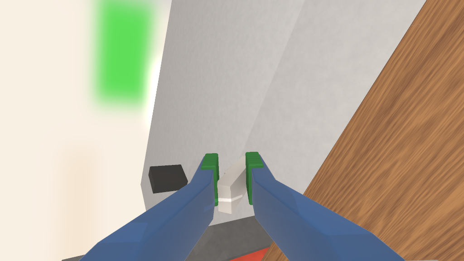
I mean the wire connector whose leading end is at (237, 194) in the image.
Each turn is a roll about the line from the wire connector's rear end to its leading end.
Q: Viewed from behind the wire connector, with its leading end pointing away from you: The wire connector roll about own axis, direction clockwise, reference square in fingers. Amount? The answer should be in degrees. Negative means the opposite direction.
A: 24
